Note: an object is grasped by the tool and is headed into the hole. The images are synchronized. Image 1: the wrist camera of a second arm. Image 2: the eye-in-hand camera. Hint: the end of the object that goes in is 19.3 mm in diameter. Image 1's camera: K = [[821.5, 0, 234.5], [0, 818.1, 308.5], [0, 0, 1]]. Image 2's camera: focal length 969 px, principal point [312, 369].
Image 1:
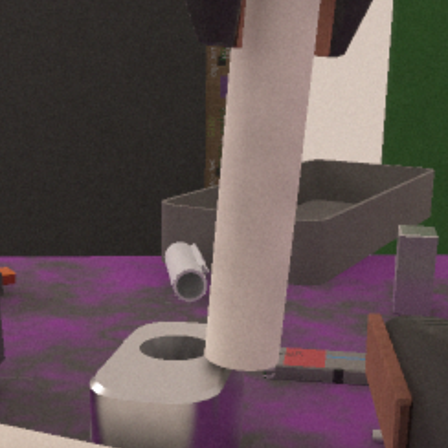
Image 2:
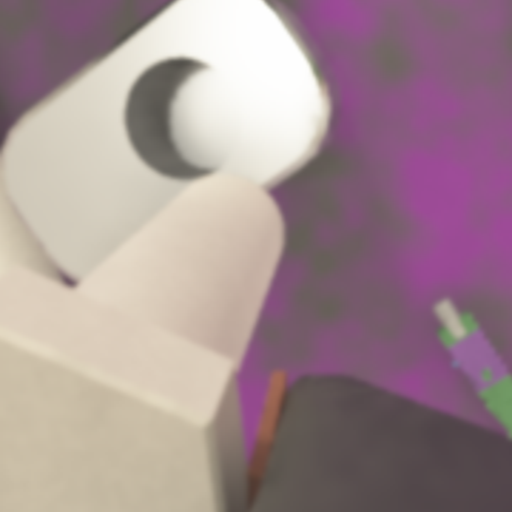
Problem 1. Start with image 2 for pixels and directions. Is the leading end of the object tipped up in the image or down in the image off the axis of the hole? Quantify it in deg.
Up, 3°
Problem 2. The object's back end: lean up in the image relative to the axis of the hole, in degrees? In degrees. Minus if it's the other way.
-3
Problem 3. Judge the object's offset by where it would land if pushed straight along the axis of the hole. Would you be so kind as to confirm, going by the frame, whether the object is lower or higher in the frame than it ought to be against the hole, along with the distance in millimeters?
Lower, 18.3 mm
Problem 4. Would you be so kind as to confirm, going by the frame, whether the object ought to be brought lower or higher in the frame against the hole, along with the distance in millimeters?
Higher, 18.3 mm
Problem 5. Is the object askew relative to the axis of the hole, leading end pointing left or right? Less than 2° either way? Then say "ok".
Left
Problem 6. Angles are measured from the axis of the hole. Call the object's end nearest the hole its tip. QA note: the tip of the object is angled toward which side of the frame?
Left
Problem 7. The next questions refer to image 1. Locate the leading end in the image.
[241, 356]
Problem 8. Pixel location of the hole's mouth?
[175, 347]
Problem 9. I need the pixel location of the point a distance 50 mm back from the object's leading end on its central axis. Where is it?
[261, 164]
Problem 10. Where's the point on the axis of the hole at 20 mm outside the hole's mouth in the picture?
[175, 276]
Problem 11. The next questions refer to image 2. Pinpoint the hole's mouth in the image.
[182, 119]
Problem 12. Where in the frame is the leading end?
[225, 233]
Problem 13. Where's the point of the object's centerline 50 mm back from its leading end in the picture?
[170, 315]
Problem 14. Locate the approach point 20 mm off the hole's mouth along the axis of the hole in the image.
[151, 123]
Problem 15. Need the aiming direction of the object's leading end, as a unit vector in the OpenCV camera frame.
[0.05, -0.33, 0.94]
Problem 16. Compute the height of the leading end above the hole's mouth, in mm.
0.8 mm
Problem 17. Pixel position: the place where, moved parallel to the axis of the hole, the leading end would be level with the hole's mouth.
[226, 232]
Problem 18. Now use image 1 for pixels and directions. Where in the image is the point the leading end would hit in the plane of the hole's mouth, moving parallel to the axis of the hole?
[241, 359]
